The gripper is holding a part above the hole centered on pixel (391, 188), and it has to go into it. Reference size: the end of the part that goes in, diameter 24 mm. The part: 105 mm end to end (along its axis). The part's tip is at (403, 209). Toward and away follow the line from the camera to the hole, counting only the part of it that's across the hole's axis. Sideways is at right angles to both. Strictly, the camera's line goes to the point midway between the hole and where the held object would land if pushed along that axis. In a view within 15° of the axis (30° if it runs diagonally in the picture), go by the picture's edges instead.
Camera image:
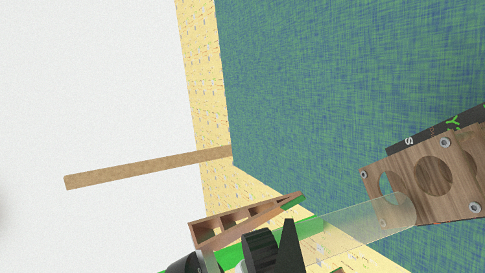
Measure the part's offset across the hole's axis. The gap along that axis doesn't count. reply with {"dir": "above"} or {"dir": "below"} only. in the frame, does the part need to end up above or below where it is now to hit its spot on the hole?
{"dir": "above"}

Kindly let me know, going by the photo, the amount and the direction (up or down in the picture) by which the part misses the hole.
Down, 15.5 mm

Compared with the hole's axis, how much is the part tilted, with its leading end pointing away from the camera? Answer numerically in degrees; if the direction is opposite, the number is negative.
-9

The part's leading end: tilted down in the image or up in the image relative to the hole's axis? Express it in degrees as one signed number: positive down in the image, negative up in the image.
3

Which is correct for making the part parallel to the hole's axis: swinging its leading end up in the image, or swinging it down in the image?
up

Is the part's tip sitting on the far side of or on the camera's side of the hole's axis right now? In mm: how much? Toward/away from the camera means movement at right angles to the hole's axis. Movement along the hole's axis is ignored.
5.9 mm to the camera's side

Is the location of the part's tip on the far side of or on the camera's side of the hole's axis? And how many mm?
5.9 mm to the camera's side

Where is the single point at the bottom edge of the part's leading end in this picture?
(410, 225)

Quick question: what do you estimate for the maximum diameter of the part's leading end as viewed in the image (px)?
35

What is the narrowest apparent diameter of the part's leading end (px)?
21

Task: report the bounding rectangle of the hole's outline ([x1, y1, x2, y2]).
[377, 170, 406, 205]

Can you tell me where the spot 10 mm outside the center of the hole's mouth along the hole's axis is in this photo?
(381, 191)

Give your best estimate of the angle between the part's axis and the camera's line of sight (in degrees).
52

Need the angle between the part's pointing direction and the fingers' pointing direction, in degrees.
67

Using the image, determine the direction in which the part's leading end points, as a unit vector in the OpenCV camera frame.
[0.92, -0.20, 0.35]

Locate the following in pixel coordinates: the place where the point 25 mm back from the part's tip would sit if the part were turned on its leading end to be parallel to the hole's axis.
(376, 220)

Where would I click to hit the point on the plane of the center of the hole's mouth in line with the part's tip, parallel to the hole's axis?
(407, 207)

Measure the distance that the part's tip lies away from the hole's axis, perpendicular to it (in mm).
16.6

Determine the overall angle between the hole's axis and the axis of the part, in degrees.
9
